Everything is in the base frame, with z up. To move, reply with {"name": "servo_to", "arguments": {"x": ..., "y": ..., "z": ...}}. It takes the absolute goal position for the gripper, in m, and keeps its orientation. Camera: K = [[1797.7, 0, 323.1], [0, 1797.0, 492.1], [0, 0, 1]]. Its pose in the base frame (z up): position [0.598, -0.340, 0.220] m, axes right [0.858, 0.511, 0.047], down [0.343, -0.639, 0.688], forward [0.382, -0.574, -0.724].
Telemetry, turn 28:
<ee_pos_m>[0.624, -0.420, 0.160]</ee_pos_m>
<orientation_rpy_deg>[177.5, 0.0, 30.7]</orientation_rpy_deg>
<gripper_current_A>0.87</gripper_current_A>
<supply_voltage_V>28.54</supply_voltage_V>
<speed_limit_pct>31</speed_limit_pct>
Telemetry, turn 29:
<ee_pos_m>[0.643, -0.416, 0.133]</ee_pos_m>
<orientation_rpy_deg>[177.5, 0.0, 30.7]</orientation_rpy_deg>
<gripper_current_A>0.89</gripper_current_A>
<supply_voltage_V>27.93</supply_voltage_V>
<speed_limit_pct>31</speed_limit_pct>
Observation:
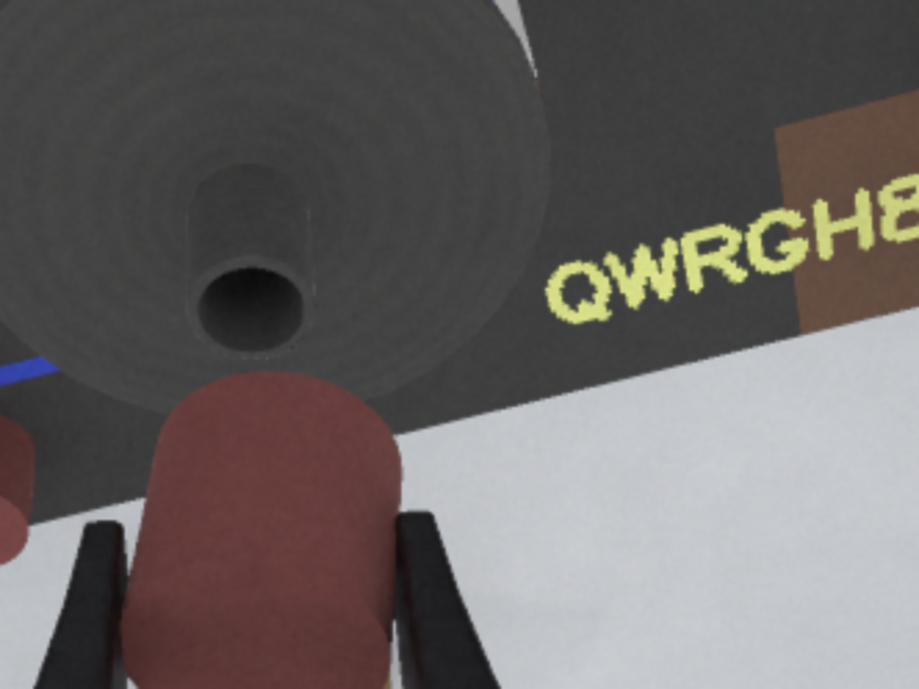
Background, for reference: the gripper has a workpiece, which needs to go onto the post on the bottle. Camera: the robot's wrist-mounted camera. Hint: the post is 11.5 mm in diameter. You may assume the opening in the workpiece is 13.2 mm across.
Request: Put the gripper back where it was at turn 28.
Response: {"name": "servo_to", "arguments": {"x": 0.624, "y": -0.420, "z": 0.160}}
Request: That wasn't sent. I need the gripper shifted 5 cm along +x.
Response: {"name": "servo_to", "arguments": {"x": 0.693, "y": -0.416, "z": 0.133}}
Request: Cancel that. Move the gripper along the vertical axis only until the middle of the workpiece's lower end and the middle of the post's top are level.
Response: {"name": "servo_to", "arguments": {"x": 0.643, "y": -0.416, "z": 0.102}}
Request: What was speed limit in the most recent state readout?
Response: 31%
